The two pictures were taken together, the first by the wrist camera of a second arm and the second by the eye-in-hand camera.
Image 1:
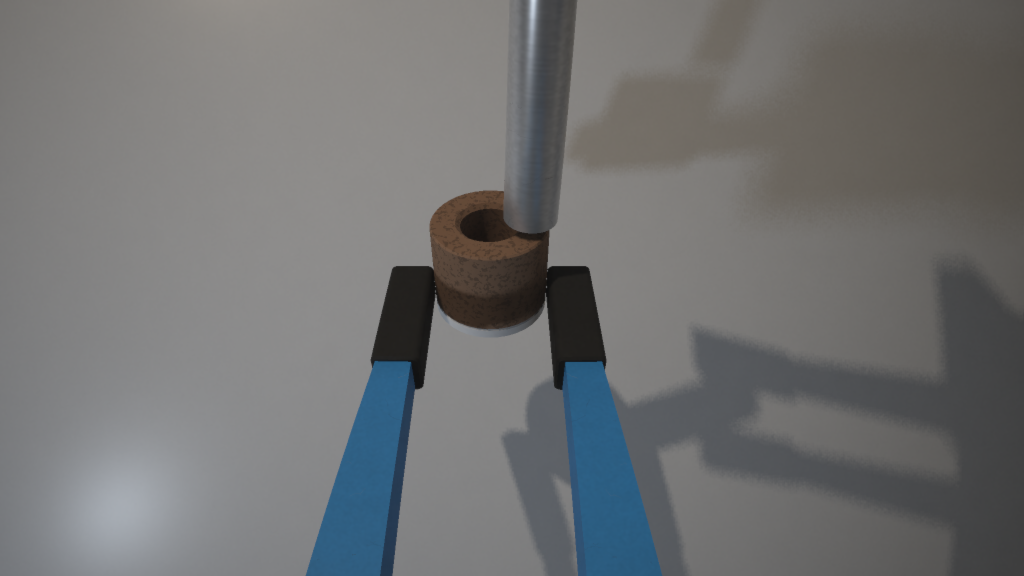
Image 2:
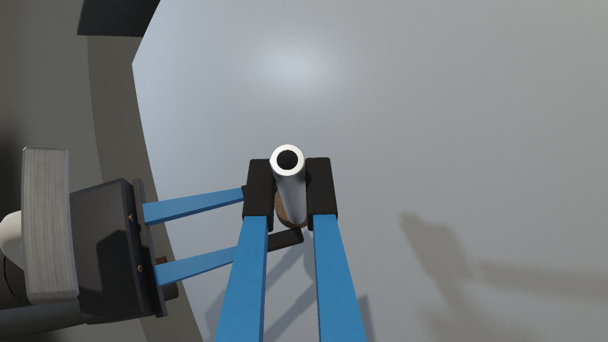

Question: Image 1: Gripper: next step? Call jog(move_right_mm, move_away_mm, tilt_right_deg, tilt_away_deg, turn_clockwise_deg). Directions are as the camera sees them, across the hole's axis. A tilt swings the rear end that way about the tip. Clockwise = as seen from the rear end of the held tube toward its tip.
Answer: jog(-9.1, 1.5, -1, 2, 0)
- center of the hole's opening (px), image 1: (489, 221)
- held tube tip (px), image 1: (530, 216)
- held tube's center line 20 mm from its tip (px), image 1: (535, 136)
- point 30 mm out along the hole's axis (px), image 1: (487, 96)
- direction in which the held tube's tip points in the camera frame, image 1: [-0.02, 0.73, 0.69]
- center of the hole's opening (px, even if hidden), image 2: (295, 201)
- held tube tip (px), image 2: (296, 214)
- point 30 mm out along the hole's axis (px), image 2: (294, 186)
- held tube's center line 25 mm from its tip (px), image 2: (295, 205)
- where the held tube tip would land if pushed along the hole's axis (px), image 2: (296, 215)
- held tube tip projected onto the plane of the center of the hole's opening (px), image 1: (530, 225)
